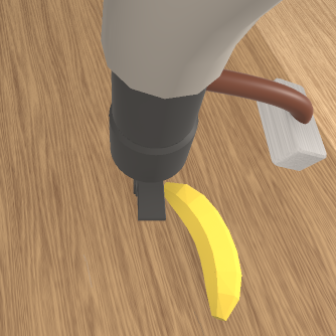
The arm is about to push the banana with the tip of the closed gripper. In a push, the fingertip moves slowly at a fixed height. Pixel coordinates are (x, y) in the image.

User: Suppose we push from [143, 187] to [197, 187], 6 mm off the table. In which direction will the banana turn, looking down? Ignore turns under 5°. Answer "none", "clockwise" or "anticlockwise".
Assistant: clockwise
